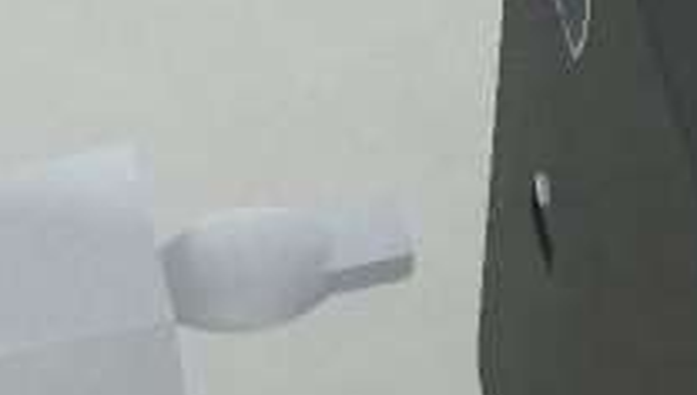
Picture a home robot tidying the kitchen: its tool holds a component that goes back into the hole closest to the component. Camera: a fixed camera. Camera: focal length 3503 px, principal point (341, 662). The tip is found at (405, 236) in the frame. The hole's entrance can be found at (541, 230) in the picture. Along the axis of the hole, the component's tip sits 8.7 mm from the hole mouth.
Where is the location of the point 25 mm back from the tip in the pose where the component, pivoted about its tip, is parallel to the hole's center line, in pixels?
(22, 301)
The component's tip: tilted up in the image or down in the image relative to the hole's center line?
Up
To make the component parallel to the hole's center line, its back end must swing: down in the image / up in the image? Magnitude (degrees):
Up, 2.3°
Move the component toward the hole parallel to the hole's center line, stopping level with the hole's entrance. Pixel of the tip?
(536, 214)
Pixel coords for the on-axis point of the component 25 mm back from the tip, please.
(25, 317)
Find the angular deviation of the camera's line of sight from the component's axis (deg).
82.5°
